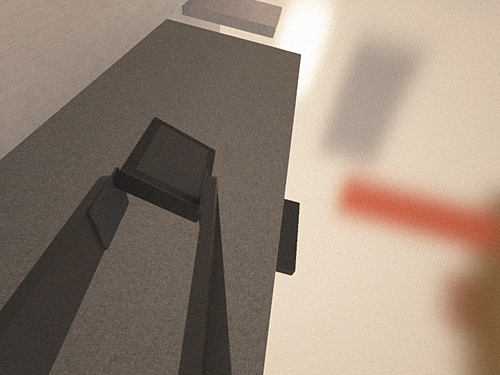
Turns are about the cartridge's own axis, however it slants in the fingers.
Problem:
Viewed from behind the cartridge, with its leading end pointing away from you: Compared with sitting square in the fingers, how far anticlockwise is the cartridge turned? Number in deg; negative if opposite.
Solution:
-32
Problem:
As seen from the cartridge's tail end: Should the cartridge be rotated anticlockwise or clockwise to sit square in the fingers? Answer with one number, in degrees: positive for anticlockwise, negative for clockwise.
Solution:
32
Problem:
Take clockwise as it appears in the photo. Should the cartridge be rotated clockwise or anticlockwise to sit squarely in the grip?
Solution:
Anticlockwise
